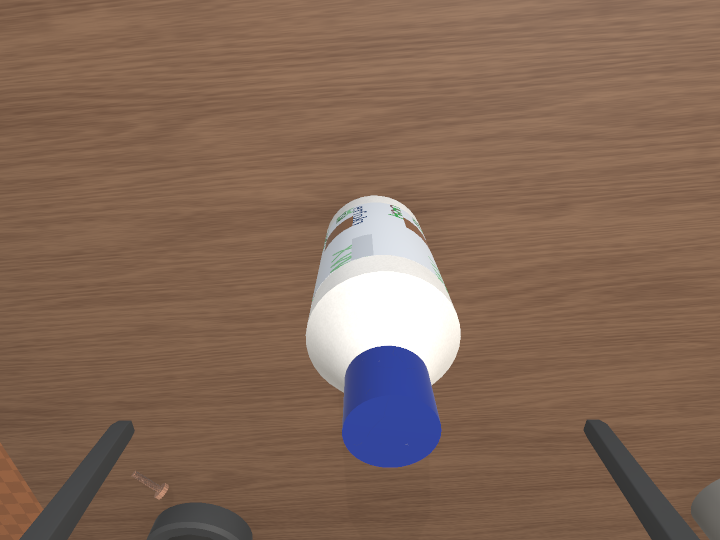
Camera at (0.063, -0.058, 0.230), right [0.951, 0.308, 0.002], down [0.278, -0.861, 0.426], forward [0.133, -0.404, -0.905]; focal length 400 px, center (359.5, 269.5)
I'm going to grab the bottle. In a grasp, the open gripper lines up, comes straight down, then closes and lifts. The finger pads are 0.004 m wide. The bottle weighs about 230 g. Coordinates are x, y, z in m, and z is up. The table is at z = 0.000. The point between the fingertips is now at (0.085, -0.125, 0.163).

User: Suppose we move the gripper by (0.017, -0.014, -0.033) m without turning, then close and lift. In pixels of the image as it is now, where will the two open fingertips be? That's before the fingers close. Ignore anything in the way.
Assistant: (236, 387) and (555, 387)

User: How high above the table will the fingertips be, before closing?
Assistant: 0.129 m

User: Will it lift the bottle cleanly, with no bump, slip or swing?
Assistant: Yes

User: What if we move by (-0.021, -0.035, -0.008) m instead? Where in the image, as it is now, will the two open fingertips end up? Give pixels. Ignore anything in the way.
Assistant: (62, 474) and (436, 473)

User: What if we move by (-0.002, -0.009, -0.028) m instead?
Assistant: (171, 372) and (516, 372)

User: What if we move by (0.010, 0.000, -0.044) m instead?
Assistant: (232, 330) and (544, 329)
